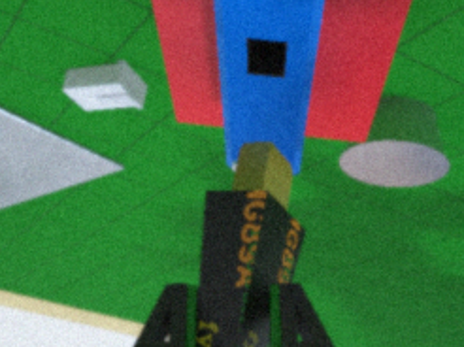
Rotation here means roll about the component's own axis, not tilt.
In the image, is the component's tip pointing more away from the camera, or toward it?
Away

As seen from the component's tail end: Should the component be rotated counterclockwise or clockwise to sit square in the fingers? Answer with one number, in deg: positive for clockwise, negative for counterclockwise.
25

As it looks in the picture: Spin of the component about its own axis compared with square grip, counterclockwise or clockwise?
Counterclockwise
